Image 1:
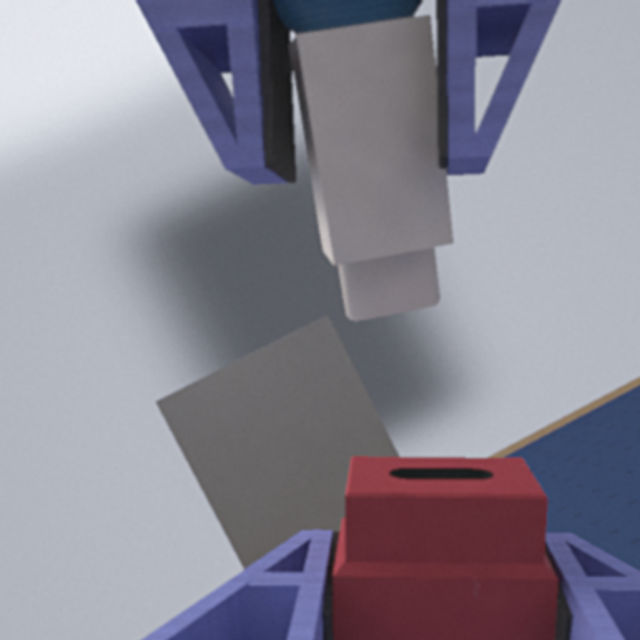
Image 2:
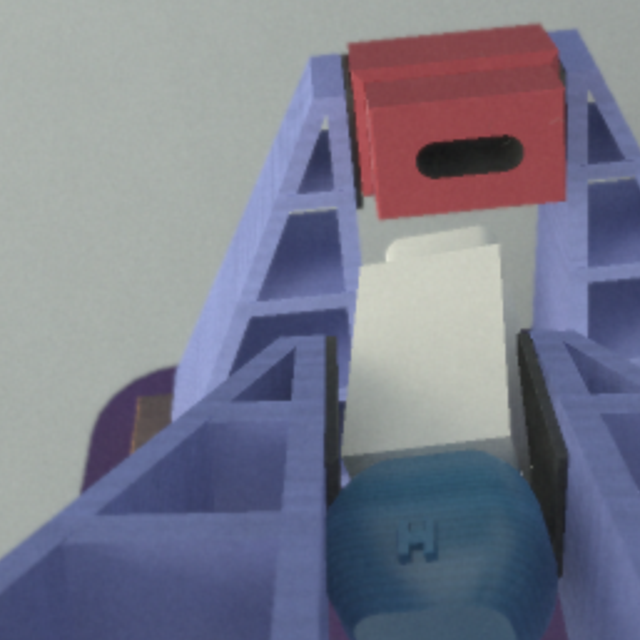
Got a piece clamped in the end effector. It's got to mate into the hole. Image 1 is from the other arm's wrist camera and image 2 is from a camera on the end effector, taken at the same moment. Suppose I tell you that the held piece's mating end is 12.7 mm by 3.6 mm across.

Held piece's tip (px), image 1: (394, 310)
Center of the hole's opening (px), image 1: (441, 473)
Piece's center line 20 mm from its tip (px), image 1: (372, 152)
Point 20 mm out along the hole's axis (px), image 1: (444, 328)
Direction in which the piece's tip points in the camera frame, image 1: [0.15, 0.92, 0.37]
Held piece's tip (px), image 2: (441, 244)
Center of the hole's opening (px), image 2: (469, 157)
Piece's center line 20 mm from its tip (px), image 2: (440, 375)
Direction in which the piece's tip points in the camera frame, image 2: [0.09, -0.56, 0.83]
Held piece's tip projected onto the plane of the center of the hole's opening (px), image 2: (419, 160)
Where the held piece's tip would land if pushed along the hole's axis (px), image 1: (392, 472)

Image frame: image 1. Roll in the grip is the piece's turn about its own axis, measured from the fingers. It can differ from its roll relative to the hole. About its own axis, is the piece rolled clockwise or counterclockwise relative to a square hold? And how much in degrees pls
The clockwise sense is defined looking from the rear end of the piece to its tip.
15° counterclockwise

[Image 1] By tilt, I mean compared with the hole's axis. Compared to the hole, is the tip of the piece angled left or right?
Right.

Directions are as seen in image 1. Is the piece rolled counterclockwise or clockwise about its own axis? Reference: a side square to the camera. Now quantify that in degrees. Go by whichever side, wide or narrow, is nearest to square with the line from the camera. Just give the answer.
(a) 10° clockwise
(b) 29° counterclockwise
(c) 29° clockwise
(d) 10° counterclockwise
d

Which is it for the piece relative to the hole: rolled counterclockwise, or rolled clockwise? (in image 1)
Counterclockwise

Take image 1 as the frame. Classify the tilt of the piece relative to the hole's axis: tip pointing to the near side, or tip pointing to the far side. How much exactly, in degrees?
10° to the far side

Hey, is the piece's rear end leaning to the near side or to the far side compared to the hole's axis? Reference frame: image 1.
Near side
